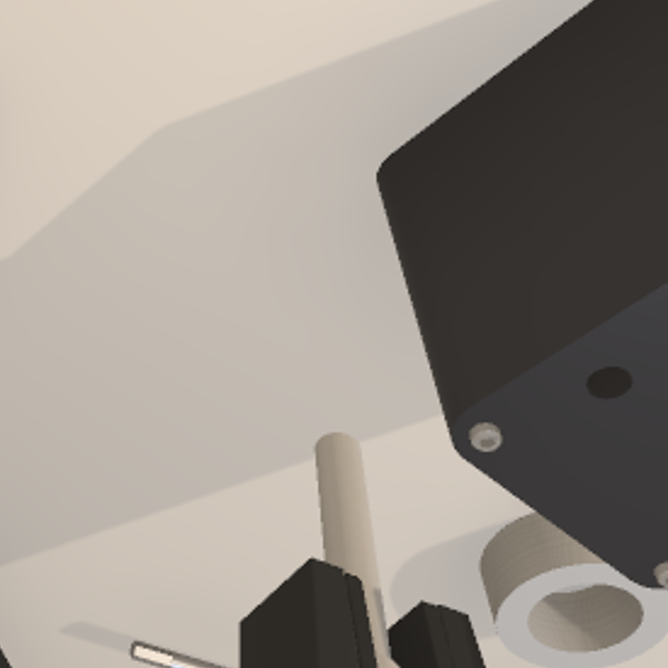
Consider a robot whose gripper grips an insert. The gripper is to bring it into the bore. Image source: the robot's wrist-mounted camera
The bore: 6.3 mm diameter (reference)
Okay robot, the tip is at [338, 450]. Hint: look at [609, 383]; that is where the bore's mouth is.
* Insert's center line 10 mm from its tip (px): [347, 529]
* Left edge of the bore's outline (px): [586, 387]
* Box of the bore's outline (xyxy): [585, 366, 633, 398]
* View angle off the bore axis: 56 degrees
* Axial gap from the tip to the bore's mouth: 7.2 mm
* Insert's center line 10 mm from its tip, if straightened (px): [352, 534]
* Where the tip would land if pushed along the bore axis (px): [329, 396]
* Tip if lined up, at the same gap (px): [635, 436]

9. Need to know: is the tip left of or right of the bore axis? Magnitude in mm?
Left, 36.9 mm

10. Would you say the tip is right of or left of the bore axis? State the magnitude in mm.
Left, 36.9 mm
